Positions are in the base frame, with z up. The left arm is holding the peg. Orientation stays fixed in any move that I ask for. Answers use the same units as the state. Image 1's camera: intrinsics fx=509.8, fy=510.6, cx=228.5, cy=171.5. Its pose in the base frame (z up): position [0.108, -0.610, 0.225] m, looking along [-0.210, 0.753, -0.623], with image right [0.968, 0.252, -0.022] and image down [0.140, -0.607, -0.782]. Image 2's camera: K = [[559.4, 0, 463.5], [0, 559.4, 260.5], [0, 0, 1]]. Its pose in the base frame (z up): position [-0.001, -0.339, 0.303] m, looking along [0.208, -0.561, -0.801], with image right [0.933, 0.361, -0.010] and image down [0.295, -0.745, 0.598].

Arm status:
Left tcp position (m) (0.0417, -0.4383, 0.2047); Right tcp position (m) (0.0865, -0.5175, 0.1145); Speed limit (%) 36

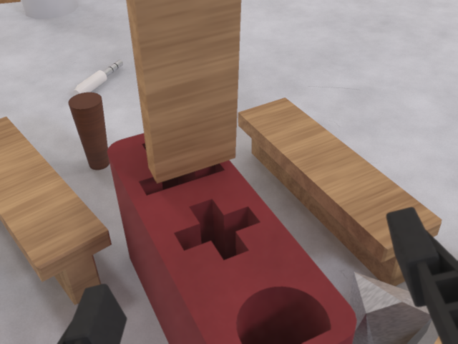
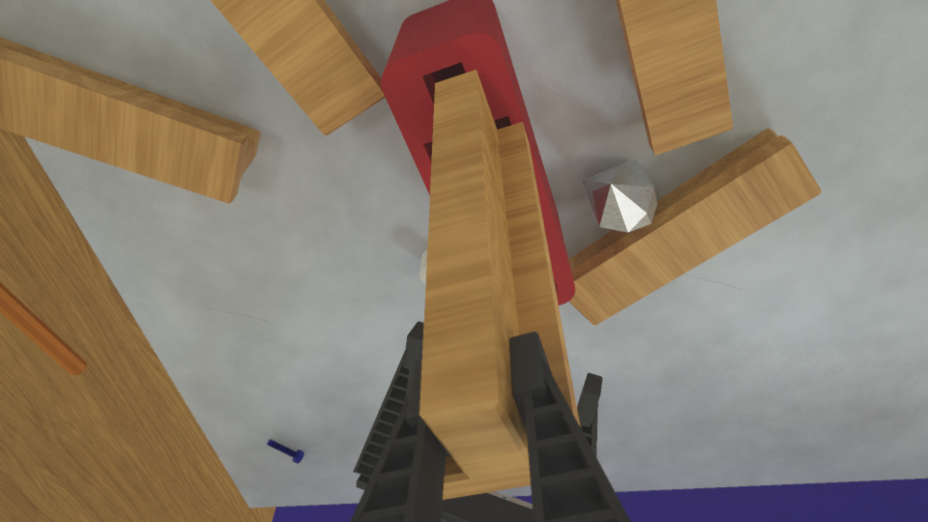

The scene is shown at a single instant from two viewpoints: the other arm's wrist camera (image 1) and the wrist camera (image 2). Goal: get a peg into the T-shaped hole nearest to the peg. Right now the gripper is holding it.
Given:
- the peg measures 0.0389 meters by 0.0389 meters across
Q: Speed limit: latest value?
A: 36%
